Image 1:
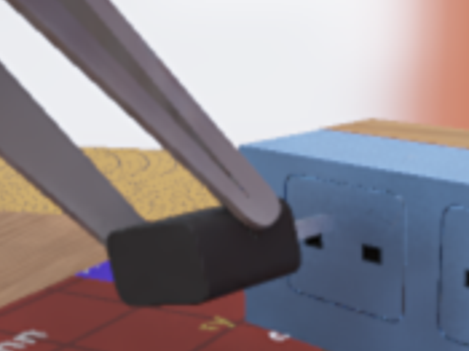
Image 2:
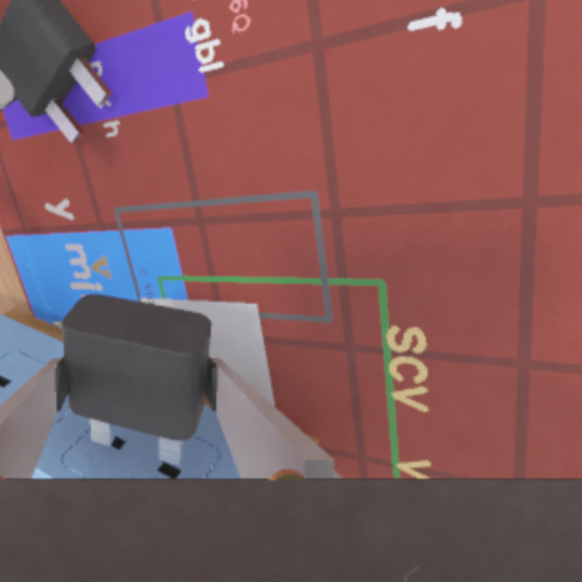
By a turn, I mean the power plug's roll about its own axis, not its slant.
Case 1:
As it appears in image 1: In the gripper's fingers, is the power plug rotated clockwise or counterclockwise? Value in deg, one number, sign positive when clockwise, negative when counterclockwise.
+19.3
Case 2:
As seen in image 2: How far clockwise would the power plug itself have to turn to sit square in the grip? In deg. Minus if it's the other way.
-19.3
